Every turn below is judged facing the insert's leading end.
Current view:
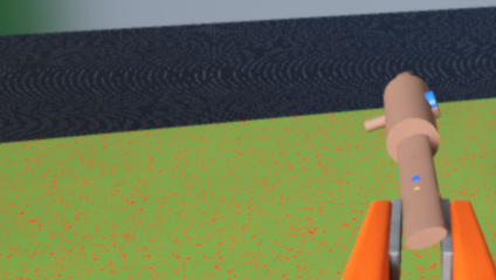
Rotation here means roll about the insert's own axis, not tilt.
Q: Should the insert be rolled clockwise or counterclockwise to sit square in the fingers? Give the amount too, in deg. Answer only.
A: Counterclockwise, 19°
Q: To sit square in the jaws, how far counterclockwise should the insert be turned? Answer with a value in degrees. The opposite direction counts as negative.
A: 19
